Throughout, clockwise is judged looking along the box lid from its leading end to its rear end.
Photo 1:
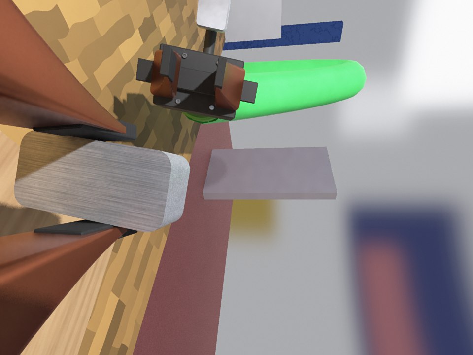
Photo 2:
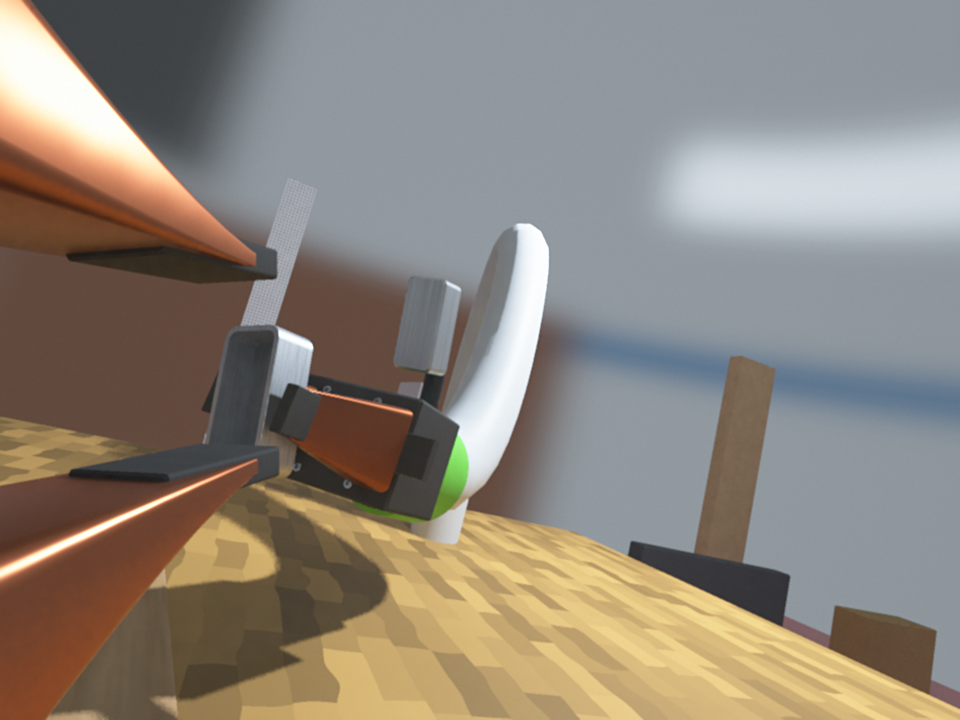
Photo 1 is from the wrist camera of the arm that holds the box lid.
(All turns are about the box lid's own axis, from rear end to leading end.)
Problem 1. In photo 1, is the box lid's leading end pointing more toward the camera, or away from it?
Away
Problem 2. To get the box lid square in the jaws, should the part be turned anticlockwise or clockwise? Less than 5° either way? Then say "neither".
Clockwise
